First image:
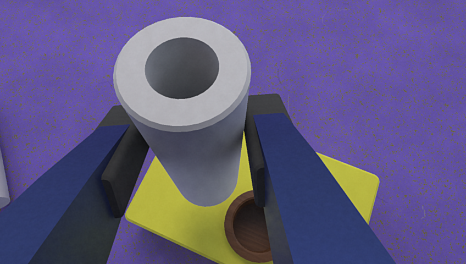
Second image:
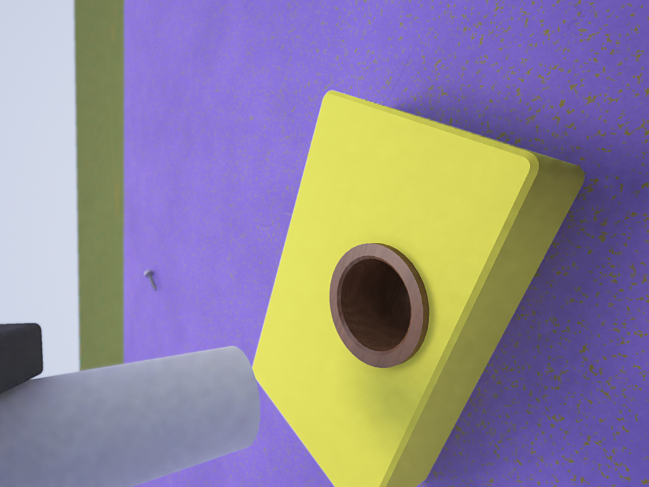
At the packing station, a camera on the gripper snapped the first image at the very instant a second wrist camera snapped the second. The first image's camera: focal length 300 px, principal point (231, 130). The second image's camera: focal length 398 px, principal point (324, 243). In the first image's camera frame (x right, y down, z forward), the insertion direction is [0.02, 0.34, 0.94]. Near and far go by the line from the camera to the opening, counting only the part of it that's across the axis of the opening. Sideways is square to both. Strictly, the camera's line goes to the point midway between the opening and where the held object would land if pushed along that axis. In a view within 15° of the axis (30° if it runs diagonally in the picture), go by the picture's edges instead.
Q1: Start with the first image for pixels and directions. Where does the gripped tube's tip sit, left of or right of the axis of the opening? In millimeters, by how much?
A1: 22.2 mm left

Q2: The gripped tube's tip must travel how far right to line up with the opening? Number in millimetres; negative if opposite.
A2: +22.2

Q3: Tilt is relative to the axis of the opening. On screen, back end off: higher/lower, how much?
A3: Higher, 3.6°

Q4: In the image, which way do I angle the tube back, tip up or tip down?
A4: Tip up

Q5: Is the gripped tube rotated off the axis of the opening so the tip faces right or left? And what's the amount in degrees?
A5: 2.2° left

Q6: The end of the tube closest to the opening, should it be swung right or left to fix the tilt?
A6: It should be swung right.

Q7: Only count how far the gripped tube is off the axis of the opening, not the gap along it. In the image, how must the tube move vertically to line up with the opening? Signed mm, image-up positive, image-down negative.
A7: -17.6 mm

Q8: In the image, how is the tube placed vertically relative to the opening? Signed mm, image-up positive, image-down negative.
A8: +17.6 mm
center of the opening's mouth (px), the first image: (259, 224)
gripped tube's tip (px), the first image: (207, 175)
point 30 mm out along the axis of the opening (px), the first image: (263, 221)
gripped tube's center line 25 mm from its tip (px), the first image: (202, 155)
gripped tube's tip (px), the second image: (236, 395)
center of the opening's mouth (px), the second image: (370, 305)
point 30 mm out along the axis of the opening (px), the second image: (278, 324)
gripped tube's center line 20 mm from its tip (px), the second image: (154, 416)
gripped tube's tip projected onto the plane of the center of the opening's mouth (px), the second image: (326, 366)
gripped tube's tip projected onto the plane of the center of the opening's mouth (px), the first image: (213, 187)

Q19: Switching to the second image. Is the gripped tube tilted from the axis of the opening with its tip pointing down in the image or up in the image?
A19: down
